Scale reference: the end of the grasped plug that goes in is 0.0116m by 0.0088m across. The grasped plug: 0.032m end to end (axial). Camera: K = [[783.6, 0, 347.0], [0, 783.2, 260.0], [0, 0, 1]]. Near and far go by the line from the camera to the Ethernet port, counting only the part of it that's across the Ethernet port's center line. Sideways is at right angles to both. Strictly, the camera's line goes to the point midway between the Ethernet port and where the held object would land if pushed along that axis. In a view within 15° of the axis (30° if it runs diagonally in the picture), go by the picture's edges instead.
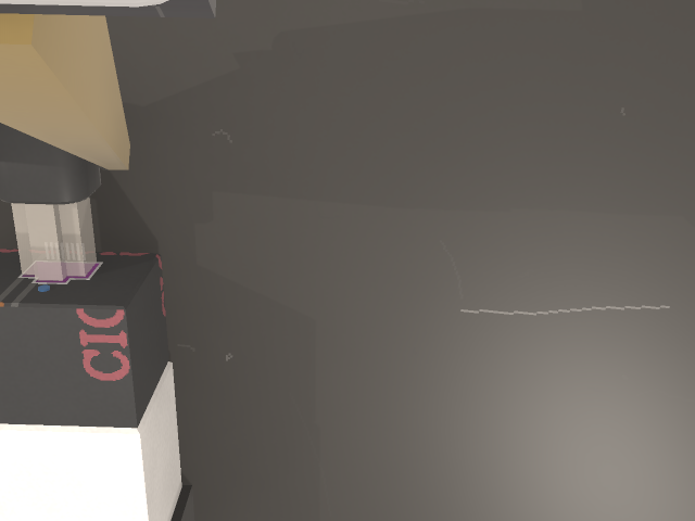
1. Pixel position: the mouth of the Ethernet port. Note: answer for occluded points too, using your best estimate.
[61, 270]
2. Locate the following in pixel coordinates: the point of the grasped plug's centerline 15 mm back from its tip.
[50, 192]
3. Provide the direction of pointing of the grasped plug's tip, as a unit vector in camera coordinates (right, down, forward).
[-0.02, 0.92, 0.39]
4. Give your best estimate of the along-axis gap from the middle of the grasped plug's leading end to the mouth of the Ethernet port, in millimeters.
0.2 mm
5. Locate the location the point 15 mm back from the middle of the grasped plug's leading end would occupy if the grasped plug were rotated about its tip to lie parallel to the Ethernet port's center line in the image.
[50, 192]
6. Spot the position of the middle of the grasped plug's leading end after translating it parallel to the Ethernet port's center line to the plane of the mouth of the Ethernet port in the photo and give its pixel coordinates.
[60, 269]
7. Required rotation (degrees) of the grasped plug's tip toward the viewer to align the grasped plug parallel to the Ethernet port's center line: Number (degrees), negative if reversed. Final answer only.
0
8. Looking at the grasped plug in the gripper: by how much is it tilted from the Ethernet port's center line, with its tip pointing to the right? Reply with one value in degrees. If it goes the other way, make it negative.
0
